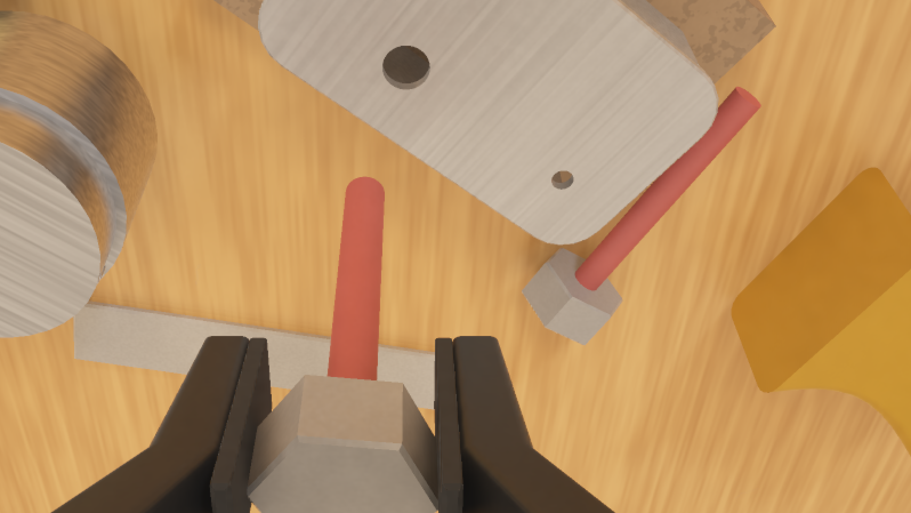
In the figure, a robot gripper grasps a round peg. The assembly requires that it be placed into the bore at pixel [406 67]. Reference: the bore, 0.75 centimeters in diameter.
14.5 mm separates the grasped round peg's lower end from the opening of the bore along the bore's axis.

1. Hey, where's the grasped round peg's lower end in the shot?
(365, 193)
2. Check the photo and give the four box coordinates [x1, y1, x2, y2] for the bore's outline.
[382, 45, 430, 89]
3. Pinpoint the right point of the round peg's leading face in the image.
(384, 194)
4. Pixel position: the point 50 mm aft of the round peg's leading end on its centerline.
(348, 425)
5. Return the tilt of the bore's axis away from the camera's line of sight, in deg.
26.3°
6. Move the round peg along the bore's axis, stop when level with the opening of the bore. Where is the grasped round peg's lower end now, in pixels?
(368, 145)
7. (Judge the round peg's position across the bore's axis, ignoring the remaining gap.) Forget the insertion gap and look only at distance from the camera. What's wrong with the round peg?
Too far from the camera.
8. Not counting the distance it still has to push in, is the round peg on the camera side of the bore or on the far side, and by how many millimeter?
On the far side, 14.2 mm.
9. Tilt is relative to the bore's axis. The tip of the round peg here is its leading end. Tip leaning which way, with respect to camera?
Away from the camera.
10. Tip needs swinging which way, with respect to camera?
Toward the camera.
